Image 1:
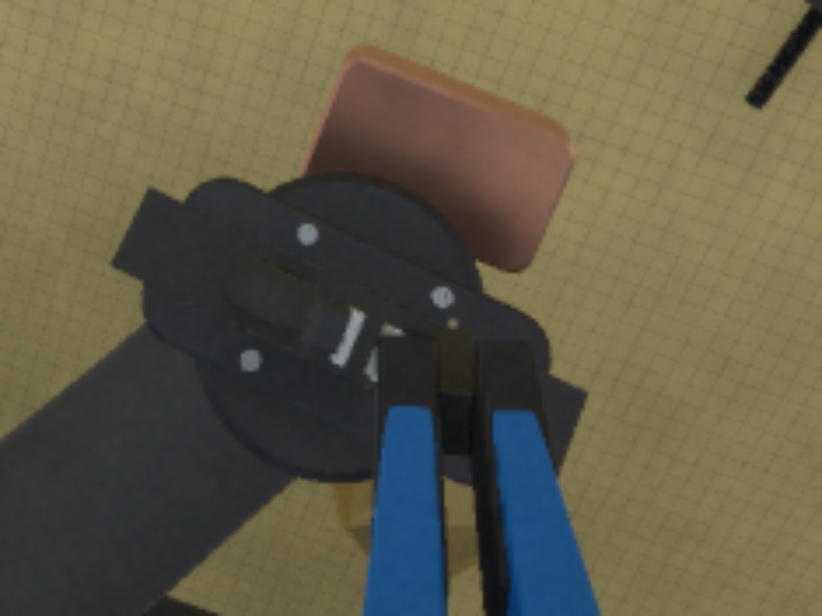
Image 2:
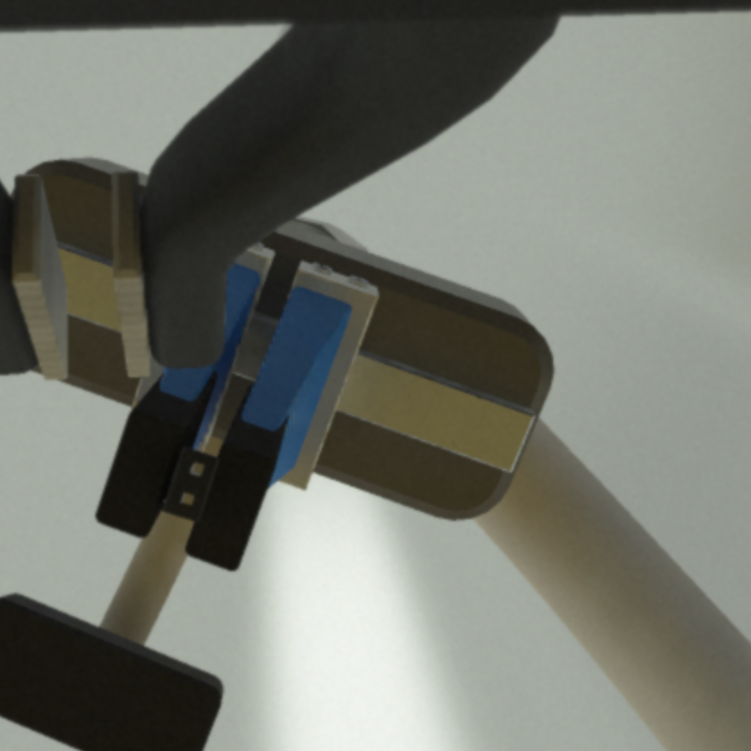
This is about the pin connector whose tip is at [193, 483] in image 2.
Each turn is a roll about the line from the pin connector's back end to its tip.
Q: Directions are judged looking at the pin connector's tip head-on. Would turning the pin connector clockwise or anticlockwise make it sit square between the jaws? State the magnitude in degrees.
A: 2° clockwise
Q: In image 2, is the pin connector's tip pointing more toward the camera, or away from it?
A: Toward
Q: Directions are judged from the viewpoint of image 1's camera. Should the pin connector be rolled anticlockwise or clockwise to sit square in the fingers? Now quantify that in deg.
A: 2° anticlockwise
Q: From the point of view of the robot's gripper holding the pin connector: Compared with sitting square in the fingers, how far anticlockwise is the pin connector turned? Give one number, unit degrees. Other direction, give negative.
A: -2
